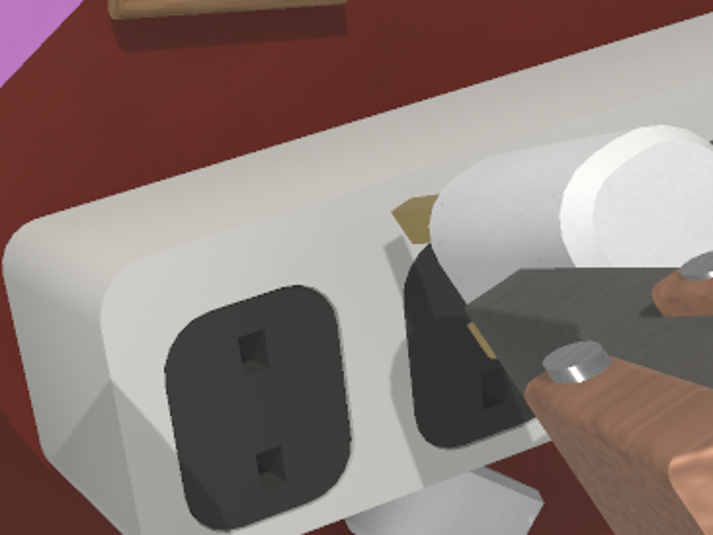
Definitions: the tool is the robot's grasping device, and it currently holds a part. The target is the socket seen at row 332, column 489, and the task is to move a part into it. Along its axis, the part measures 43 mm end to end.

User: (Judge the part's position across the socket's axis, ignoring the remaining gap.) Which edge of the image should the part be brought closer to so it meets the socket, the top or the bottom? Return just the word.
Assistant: bottom
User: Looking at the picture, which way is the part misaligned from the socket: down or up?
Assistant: Up
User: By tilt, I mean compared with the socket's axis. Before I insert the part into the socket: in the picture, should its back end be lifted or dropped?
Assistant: Dropped
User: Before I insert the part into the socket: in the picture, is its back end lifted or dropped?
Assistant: Lifted
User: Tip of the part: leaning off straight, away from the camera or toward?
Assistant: Away
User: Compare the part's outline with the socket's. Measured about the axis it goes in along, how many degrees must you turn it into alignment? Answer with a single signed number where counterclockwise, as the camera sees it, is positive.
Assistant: -18 degrees
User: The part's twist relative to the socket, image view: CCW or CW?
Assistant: CCW
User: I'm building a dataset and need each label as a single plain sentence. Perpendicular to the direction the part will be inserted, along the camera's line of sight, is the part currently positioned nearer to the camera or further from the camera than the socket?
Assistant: It is positioned nearer to the camera.
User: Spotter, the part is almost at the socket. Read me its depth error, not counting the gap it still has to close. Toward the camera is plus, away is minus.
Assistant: +22.1 mm
